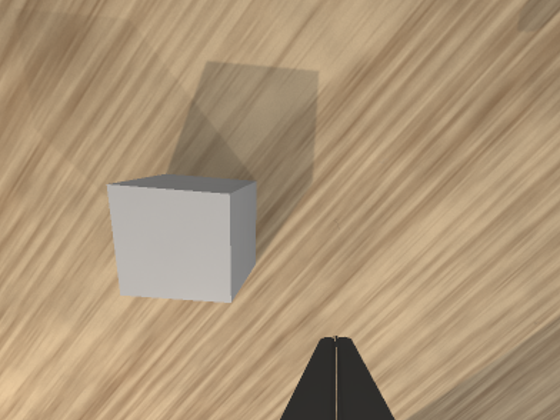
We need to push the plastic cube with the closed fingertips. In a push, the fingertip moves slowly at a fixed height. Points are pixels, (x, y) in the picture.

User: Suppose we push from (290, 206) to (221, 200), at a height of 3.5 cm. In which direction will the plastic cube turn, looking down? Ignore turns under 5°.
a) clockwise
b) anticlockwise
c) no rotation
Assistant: b
